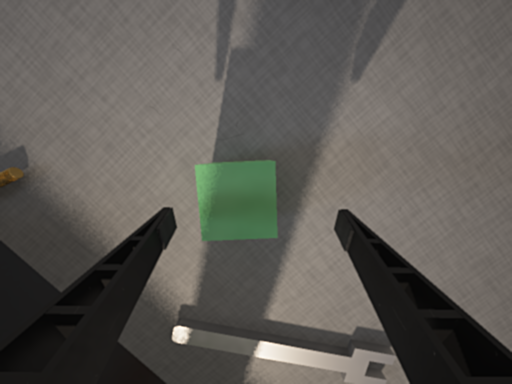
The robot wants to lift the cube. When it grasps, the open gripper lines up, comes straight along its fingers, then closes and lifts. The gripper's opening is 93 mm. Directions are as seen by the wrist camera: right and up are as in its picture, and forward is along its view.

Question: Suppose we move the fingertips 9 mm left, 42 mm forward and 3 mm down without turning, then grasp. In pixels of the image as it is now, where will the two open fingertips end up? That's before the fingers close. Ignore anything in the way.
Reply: (184, 215) and (302, 216)

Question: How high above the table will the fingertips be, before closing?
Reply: 19 mm

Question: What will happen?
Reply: It's held firmly, and lifts cleanly.

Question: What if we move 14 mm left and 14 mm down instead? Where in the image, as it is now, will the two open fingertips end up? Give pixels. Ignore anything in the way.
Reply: (151, 240) and (311, 242)

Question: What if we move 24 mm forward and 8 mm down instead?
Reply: (188, 225) and (322, 226)

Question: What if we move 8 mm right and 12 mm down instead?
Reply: (189, 237) and (349, 239)

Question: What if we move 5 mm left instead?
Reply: (166, 217) and (327, 219)

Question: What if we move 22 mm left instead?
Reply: (137, 217) and (297, 219)
